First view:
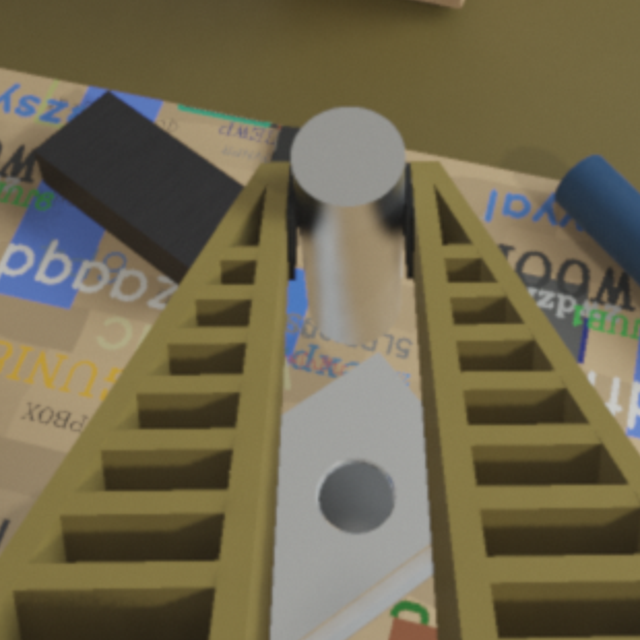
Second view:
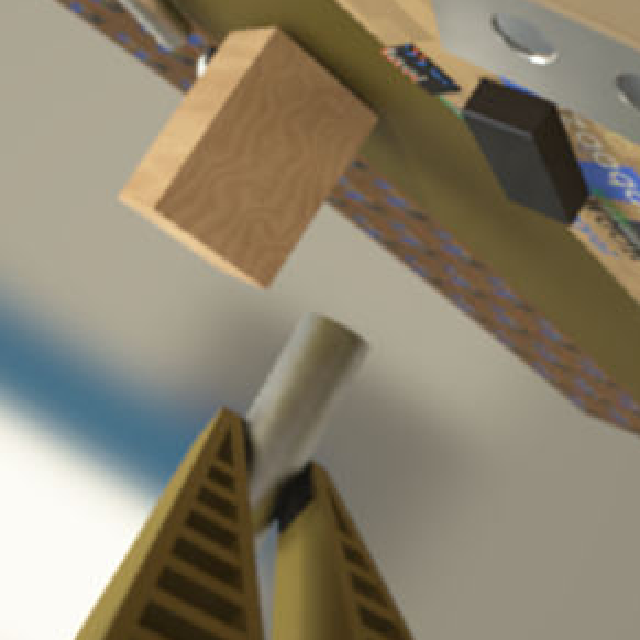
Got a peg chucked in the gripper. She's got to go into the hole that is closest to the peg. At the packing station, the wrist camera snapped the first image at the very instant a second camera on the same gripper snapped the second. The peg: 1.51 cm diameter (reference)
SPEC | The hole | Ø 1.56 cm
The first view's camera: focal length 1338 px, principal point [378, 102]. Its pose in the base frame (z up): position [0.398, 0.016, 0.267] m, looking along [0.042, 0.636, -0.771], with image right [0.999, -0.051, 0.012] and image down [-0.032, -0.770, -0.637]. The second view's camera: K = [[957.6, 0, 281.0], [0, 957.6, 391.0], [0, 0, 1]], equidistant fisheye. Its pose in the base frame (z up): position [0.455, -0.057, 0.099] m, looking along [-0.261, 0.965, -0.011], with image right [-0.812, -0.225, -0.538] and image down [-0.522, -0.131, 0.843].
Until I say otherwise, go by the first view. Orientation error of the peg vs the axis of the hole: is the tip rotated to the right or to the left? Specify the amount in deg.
Right, 1 degree

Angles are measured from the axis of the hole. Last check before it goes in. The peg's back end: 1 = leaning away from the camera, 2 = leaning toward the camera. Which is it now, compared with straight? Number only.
2

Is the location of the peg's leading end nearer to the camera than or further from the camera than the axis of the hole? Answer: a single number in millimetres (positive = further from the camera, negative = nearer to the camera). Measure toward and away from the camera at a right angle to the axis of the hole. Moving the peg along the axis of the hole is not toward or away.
-0.1
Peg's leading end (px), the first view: [354, 300]
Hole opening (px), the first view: [355, 495]
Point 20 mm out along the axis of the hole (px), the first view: [355, 453]
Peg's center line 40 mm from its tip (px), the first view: [349, 181]
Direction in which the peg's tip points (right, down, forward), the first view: [0.00, 0.53, 0.85]
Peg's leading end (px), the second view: [337, 331]
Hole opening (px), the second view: [522, 38]
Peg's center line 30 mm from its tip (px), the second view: [265, 460]
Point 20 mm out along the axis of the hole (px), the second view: [478, 108]
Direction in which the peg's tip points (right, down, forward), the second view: [0.49, -0.86, 0.13]
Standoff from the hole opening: 76.6 mm
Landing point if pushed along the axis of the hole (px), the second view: [523, 38]
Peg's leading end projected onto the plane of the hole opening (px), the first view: [355, 495]

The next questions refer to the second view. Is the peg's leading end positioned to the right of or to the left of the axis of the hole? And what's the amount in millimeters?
Right, 0.1 mm
